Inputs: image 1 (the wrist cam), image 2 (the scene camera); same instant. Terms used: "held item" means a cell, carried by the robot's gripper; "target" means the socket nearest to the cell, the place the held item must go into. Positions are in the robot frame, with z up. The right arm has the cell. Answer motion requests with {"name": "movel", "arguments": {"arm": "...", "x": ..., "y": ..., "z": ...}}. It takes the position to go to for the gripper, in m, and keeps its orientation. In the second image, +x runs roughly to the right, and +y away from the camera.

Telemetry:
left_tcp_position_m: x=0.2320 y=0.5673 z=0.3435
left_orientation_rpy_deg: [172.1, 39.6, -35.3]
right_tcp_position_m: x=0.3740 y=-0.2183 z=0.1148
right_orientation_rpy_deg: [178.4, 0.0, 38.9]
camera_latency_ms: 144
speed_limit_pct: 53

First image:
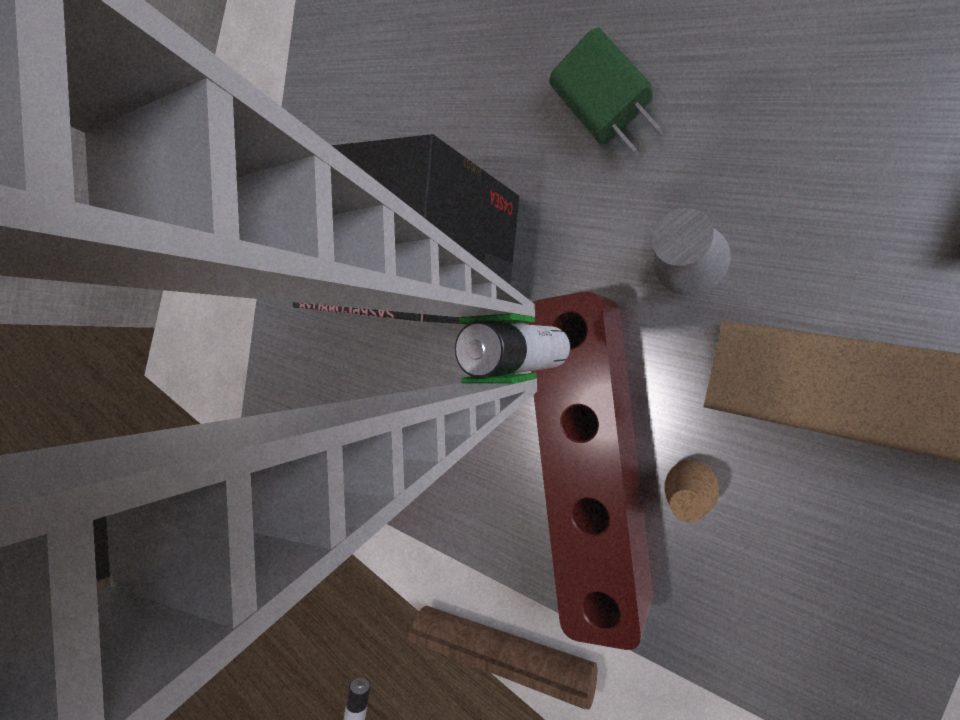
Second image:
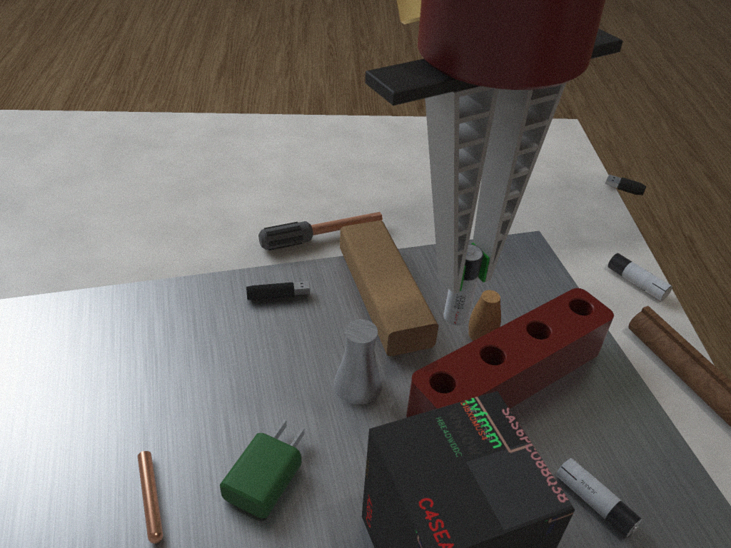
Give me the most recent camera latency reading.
144 ms
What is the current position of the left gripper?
x=0.2320 y=0.5673 z=0.3435
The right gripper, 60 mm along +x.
{"name": "movel", "arguments": {"arm": "right", "x": 0.4340, "y": -0.2183, "z": 0.1148}}
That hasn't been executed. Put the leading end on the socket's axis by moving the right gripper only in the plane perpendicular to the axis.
{"name": "movel", "arguments": {"arm": "right", "x": 0.3733, "y": -0.2289, "z": 0.1148}}
